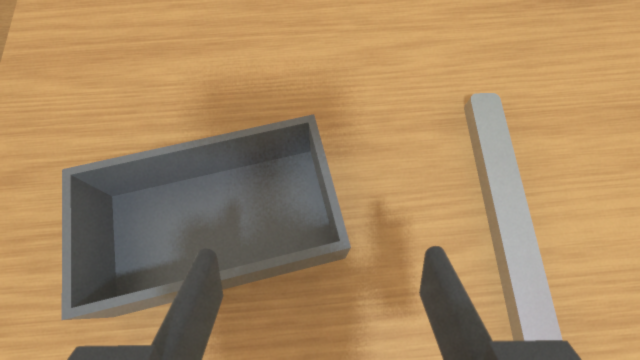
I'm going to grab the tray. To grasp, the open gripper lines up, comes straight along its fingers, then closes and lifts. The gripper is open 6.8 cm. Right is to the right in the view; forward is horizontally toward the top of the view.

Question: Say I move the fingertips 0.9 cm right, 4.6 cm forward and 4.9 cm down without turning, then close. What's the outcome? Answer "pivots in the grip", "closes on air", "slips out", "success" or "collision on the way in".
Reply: success

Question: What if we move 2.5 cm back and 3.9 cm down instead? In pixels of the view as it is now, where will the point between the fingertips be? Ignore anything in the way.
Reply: (321, 340)

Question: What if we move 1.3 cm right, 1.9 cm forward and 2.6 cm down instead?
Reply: (350, 231)

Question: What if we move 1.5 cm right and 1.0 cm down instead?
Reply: (361, 274)
